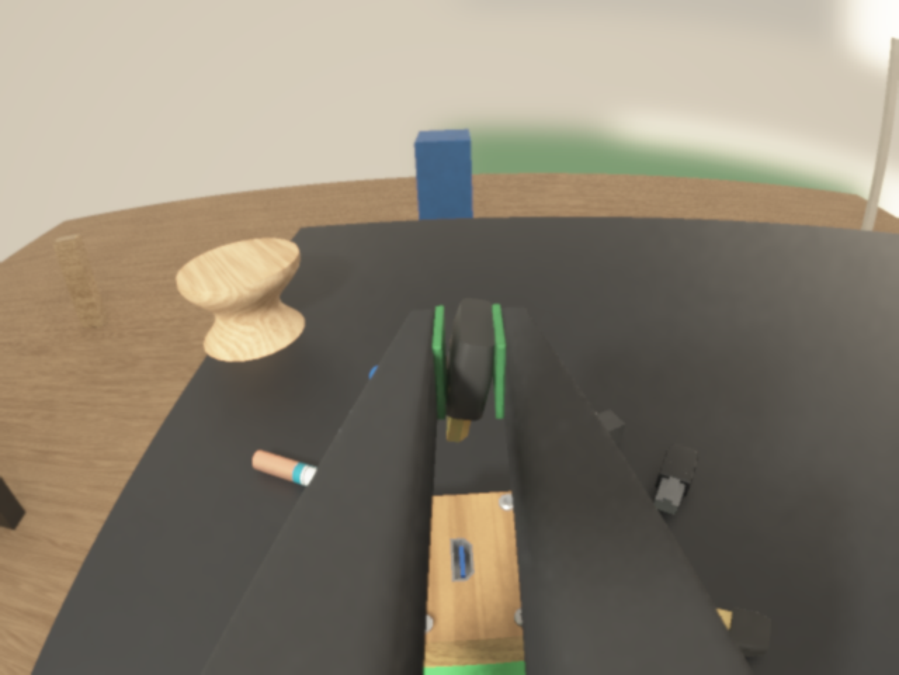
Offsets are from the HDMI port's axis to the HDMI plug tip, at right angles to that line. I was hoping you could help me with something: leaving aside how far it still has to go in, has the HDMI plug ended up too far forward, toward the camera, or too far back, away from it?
forward
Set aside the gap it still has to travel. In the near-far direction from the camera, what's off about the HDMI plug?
It's too near the camera.
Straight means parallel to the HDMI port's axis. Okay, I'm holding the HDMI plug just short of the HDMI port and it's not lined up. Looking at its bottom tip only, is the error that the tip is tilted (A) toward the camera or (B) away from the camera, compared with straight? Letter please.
B
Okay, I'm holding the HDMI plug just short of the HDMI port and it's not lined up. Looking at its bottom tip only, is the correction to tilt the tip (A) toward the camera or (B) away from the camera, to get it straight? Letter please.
A
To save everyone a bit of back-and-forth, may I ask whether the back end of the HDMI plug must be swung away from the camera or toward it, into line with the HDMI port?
Away
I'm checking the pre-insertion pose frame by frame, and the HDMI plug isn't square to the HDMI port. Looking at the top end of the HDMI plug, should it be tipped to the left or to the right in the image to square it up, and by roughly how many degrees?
To the left, about 10°
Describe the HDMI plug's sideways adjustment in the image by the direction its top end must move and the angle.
Left, 10°
